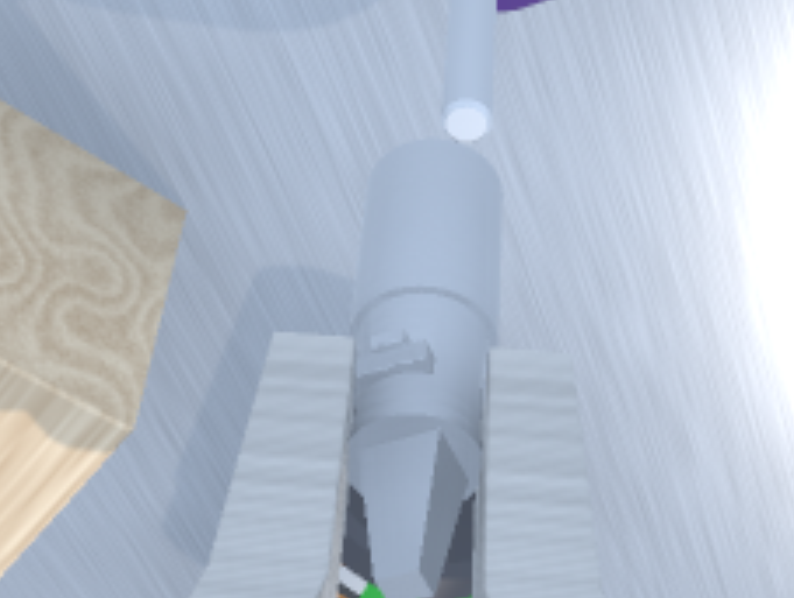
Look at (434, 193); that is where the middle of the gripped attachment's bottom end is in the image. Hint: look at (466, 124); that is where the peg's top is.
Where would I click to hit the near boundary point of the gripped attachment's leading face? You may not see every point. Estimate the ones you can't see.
(438, 137)
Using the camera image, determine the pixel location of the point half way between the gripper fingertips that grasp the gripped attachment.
(417, 411)
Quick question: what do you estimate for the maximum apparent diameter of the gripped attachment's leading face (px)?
136
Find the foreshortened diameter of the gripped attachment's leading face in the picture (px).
110
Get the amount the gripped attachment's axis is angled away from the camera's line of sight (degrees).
37
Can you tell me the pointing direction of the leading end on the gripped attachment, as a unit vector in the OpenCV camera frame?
[0.05, -0.70, 0.71]
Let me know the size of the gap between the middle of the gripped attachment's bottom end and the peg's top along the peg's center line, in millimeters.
10.5
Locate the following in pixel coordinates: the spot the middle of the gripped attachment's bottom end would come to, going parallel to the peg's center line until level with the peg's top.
(439, 135)
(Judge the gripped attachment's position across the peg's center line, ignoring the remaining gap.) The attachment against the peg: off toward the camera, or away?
away
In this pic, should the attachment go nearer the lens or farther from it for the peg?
Nearer
